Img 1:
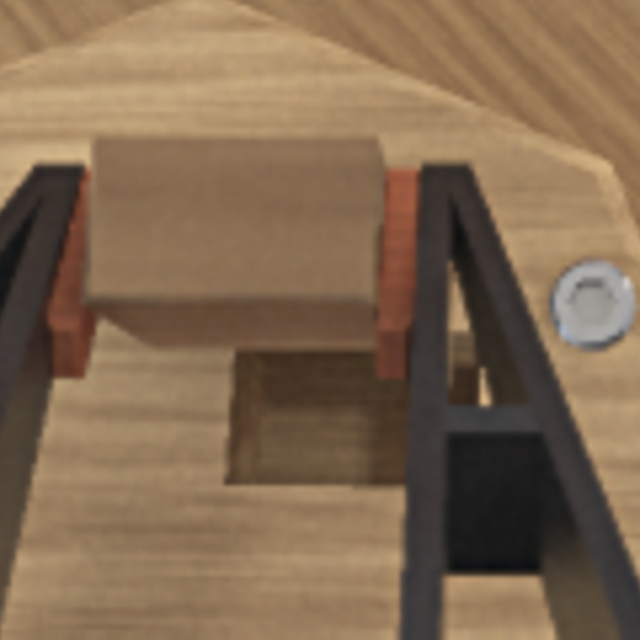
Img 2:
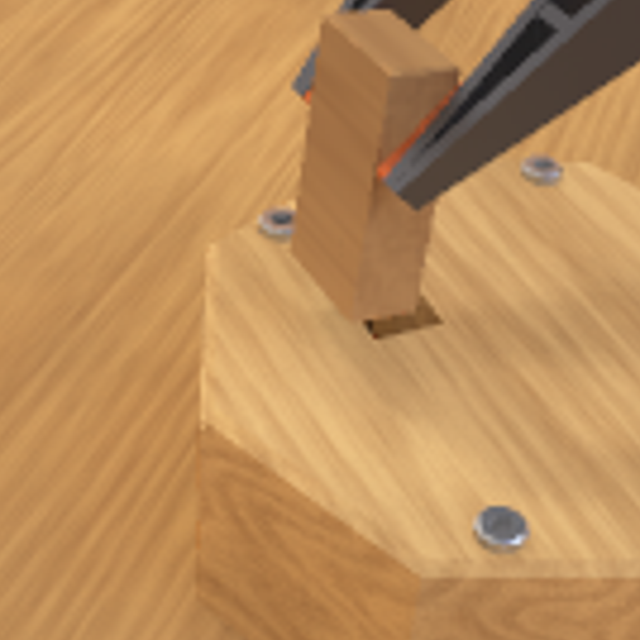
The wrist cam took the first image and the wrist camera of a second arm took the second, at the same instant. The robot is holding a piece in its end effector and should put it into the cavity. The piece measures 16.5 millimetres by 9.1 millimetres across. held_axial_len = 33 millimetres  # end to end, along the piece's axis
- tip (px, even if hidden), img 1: [276, 277]
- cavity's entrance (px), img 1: [354, 407]
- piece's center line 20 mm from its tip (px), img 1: [251, 244]
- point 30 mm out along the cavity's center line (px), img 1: [299, 333]
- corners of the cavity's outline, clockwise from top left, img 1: [235, 329], [481, 331], [478, 488], [224, 484]
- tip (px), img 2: [350, 283]
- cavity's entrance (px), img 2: [379, 290]
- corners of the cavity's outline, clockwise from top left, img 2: [316, 260], [383, 245], [444, 323], [374, 340]
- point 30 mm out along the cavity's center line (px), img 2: [404, 94]
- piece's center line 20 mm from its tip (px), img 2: [374, 141]
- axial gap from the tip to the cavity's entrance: 6.9 mm
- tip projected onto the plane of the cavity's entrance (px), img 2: [345, 326]
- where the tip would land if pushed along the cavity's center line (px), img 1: [289, 296]

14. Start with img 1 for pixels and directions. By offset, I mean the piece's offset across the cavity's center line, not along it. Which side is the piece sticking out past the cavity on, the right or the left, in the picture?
left

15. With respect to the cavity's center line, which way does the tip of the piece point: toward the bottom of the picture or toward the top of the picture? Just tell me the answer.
up

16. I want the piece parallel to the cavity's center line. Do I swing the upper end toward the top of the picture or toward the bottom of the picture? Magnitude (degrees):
5° up

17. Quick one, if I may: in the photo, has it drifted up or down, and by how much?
Up, 7.4 mm

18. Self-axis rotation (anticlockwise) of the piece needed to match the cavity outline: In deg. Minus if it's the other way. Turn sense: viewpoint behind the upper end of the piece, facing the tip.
-1

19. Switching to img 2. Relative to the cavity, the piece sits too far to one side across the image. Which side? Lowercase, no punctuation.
left

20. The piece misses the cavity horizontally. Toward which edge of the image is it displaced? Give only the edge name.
left

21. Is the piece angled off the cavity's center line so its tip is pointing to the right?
no
